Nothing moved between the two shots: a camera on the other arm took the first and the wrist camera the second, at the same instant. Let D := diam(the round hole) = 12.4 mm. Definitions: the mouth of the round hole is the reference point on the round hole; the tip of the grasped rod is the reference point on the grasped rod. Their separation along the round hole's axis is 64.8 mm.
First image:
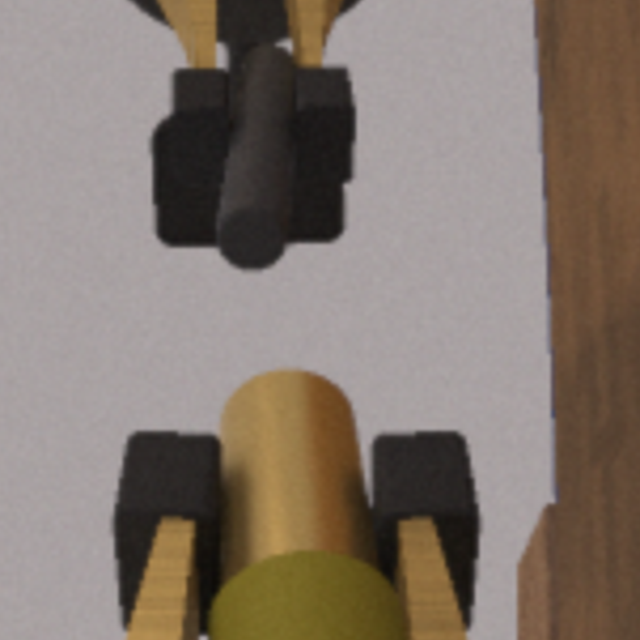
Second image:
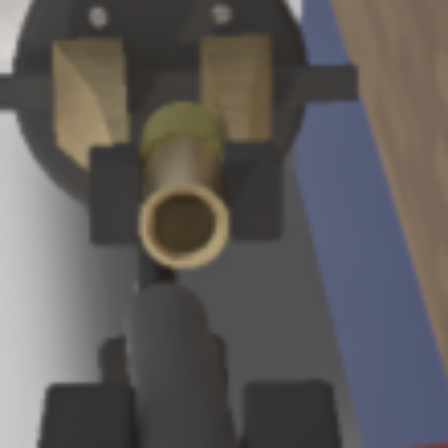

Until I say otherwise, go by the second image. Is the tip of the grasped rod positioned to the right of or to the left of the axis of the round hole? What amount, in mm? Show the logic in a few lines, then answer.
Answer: Tip at (165, 319), round hole at (184, 225)
Gap along the axis ≈ 64.8 mm
Pushed straight in, it lands at (169, 194)
Its miss has a component of 15.0 px to the left
Scale that way ≈ 5.28 px/mm
Offset = 15.0 / 5.28 = 2.8 mm
So: Left, 2.8 mm

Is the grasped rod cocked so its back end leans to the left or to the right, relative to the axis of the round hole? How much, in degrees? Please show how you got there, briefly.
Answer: Tip at (165, 319)
30 mm back along its center line: (180, 407)
If it were straight, that would be at (162, 407)
The difference has a component of 18.2 px to the right
At about 8.04 px/mm, that's 18.2 / 8.04 = 2.3 mm
Its back end leans asin(2.3 / 30) = 4° that way, so its tip points to the left
So: Right, 4 degrees

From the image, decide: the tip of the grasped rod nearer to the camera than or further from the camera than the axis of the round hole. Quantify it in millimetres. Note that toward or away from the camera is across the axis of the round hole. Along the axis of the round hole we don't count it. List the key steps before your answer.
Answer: The second image: tip at (165, 319), round hole at (184, 225)
The first image: tip at (251, 241), round hole at (287, 427)
Let g be the gap along the axis, d the offset away from the second image's camera, and s the offset to the right in the second image
s ≈ -2.8 mm
In the second image it looks 13.6 mm out along the axis: 0.3 g + 0.95 d + 0.02 s = 13.6
In the first image it looks 30.8 mm out along the axis: 0.55 g + 0.83 d - 0.04 s = 30.8
Solving: g = 65.2 mm, d = -6.2 mm
So: Nearer, 6.2 mm

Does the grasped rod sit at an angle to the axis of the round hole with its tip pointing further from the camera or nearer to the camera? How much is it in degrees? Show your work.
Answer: If it were straight, the grasped rod would be seen about 21° from end-on
It's seen about 22° from end-on
Its back end leans 22 - 21 = 1° further from the camera, so its tip points nearer to the camera
So: Nearer, 1 degree
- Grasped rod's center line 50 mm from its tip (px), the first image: (263, 126)
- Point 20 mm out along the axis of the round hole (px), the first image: (279, 345)
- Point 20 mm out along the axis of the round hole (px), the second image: (184, 259)
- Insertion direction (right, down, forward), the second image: [0.03, -0.26, 0.97]
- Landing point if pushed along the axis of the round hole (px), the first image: (266, 469)
